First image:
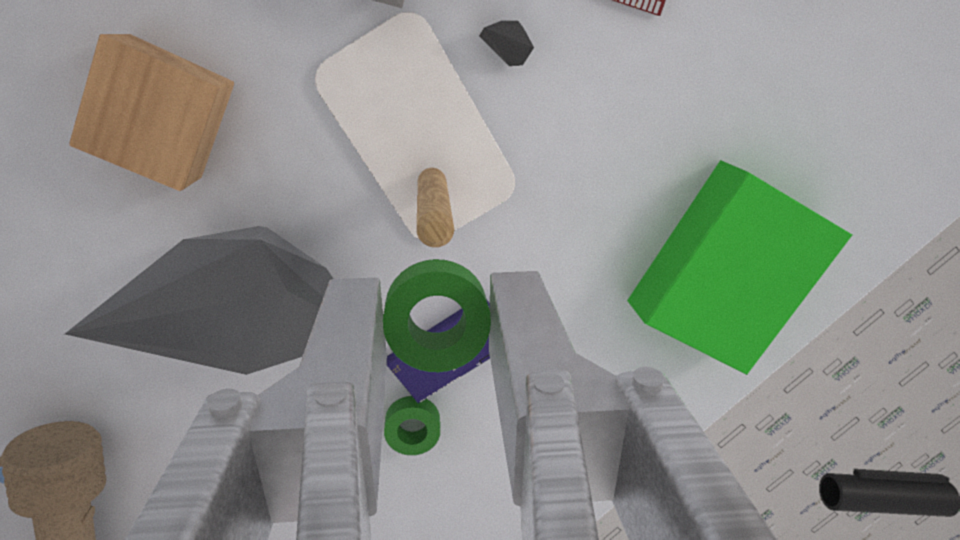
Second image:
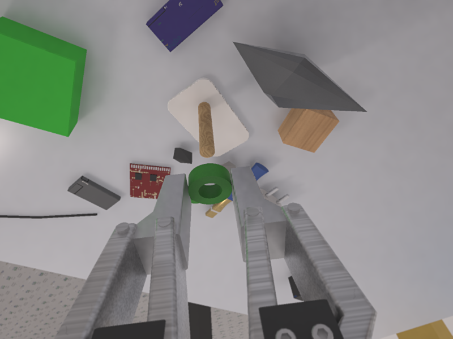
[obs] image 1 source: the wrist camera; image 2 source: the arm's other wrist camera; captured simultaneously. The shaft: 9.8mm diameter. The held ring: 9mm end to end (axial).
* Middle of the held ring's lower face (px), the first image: [436, 307]
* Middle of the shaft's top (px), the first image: [435, 231]
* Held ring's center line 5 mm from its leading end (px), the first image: [436, 316]
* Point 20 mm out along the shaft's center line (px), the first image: [437, 257]
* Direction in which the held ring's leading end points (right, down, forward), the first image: [-0.08, -0.30, 0.95]
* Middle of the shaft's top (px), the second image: [207, 153]
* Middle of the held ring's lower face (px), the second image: [209, 177]
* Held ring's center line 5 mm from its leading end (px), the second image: [209, 185]
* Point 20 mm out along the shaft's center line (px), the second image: [208, 175]
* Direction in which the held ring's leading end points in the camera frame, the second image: [-0.10, -0.71, 0.70]
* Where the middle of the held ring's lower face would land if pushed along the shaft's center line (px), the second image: [207, 143]
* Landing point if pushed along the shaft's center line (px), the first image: [433, 261]
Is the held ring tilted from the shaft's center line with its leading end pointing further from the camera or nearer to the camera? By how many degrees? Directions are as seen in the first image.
Further, 3°
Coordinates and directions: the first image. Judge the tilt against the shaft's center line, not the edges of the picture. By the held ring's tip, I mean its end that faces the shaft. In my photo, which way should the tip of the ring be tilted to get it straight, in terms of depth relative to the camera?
Toward the camera
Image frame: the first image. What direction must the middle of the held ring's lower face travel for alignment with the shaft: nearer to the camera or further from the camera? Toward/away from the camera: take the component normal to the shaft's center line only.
Nearer
